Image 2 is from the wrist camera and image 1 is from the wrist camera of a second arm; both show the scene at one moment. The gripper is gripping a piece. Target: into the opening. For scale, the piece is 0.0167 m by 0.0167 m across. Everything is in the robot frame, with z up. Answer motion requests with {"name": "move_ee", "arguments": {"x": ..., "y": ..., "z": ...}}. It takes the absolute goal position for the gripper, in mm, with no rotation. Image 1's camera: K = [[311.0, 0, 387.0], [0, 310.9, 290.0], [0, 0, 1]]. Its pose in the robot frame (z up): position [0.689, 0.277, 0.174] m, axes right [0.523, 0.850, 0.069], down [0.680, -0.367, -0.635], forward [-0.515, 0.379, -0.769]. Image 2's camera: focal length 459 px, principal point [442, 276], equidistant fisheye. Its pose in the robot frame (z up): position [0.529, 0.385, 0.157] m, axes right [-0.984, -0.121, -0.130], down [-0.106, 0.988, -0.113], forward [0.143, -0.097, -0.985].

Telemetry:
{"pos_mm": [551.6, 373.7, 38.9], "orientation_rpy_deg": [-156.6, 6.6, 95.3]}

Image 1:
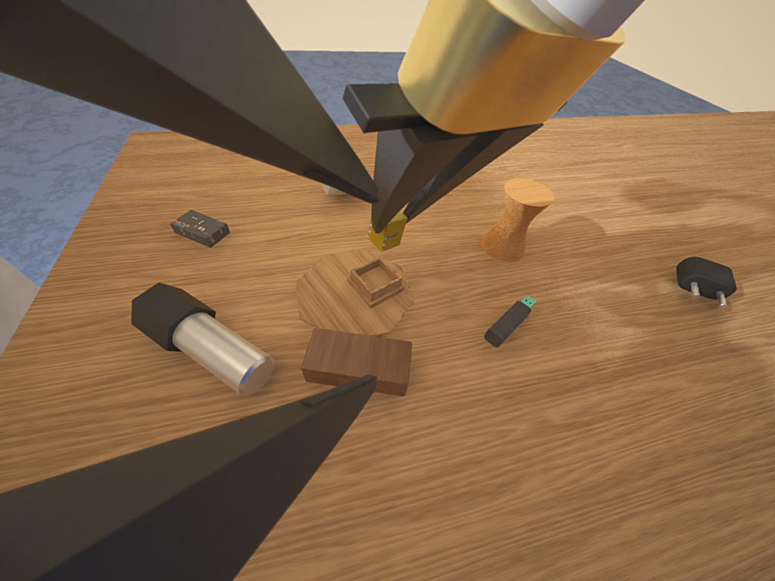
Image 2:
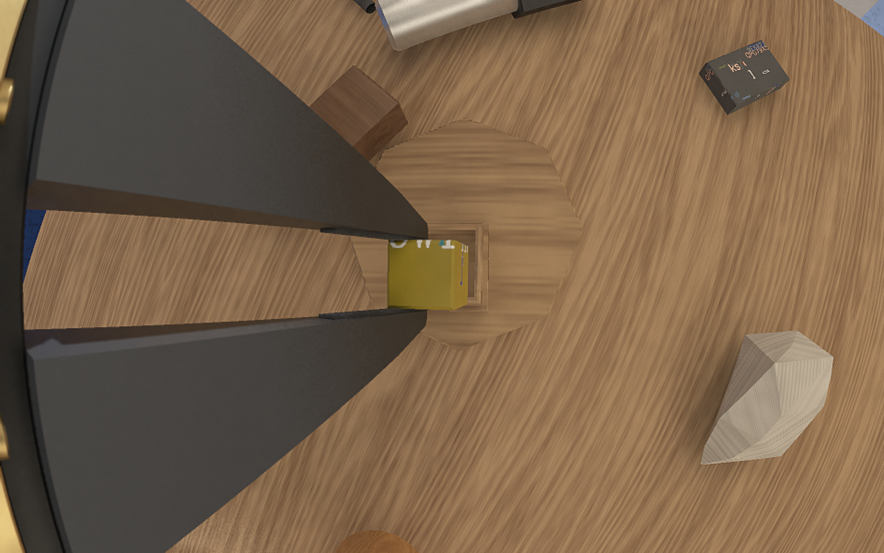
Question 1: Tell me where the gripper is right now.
[551.6, 373.7, 38.9]
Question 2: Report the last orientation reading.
[-156.6, 6.6, 95.3]
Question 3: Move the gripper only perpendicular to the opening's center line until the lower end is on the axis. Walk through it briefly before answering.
Now at [551.6, 373.7, 38.9]
Move by [4.1, -7.0, 0.0]
x: 551.6 + 4.1 = 555.7
y: 373.7 - 7.0 = 366.7
z: 38.9 + 0.0 = 38.9
Answer: {"name": "move_ee", "arguments": {"x": 555.7, "y": 366.7, "z": 38.9}}
